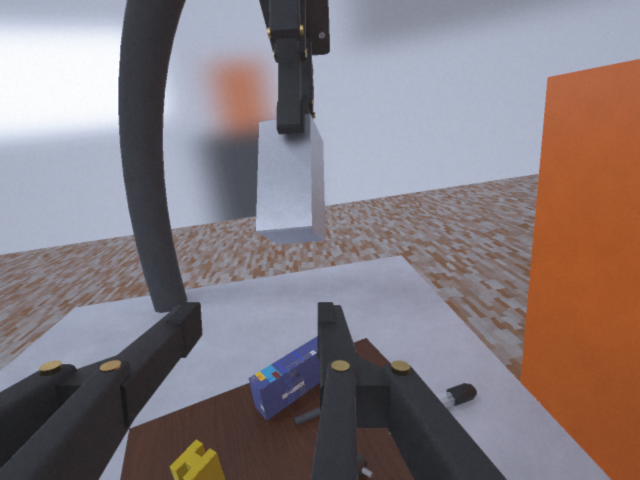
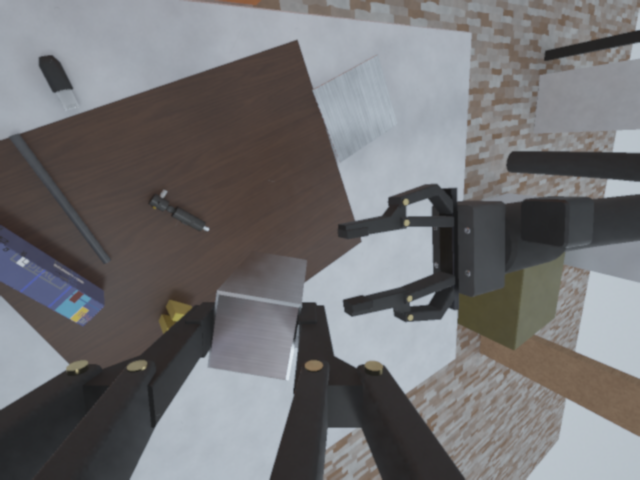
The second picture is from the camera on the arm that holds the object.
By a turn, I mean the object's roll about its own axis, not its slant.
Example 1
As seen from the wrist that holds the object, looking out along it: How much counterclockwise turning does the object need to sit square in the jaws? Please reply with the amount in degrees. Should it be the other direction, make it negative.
10

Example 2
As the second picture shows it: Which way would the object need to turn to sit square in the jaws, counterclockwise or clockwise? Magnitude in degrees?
Counterclockwise, 10 degrees

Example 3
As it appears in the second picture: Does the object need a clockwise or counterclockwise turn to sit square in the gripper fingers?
Counterclockwise

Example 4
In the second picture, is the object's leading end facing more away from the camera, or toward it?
Away
